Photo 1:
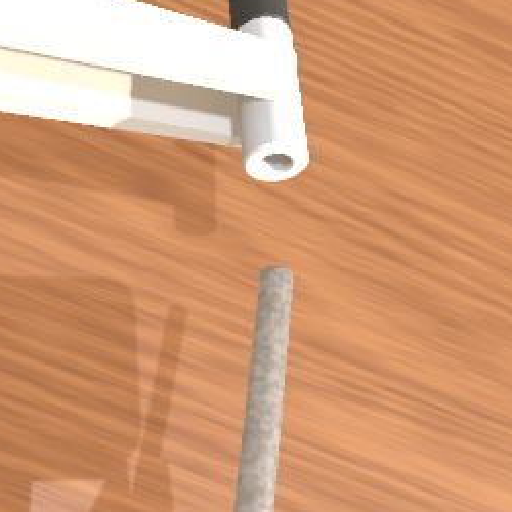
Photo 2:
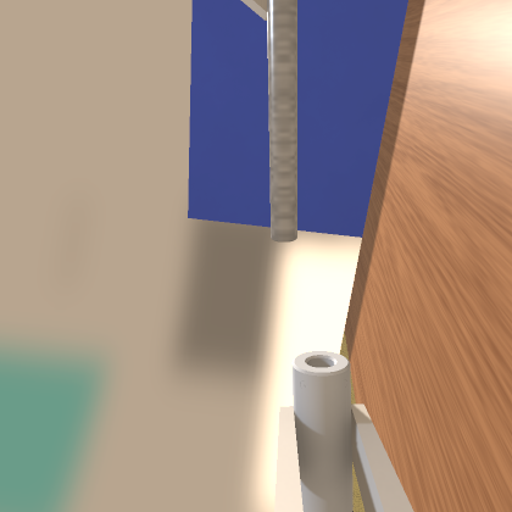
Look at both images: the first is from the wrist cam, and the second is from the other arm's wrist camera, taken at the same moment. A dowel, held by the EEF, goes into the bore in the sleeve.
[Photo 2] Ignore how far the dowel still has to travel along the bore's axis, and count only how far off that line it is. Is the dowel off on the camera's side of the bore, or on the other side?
the camera's side
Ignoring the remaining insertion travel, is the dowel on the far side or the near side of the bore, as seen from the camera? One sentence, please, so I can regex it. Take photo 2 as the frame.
It is on the near side.
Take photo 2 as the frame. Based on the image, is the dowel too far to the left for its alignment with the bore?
Yes
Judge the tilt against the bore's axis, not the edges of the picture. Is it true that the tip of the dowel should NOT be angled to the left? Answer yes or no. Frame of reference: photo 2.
yes
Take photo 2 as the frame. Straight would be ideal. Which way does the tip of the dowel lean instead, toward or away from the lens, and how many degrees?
Away from the lens, 10°
